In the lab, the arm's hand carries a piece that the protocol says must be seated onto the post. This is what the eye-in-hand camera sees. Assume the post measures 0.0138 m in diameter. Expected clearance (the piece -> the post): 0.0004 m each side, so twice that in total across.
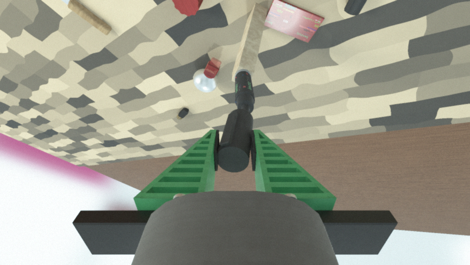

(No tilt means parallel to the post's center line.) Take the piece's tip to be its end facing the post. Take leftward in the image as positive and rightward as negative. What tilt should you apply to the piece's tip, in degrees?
7°
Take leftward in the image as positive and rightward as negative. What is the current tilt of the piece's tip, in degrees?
-7°
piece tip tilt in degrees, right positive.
7
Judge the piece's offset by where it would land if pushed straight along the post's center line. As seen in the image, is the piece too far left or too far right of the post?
Too far left
